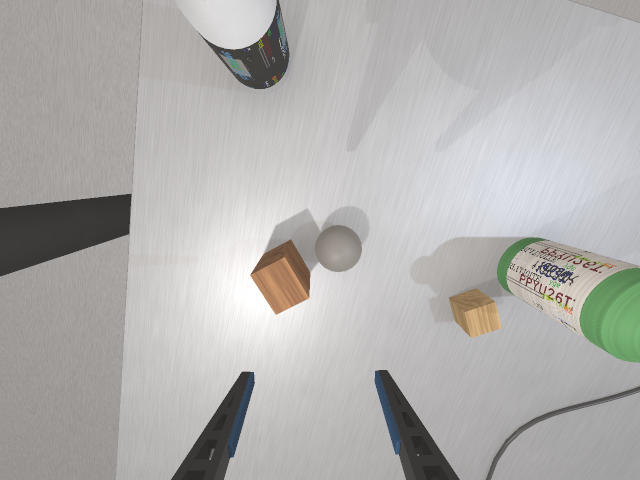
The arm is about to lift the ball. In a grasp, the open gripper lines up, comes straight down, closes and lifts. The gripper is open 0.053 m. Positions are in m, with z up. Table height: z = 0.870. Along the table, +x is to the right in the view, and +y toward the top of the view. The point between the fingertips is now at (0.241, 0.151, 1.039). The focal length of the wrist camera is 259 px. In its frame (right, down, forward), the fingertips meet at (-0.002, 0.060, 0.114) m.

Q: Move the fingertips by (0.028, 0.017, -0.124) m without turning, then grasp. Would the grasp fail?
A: Yes.

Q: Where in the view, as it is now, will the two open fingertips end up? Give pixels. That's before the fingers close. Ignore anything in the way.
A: (315, 254) and (375, 254)

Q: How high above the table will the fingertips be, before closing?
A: 0.045 m
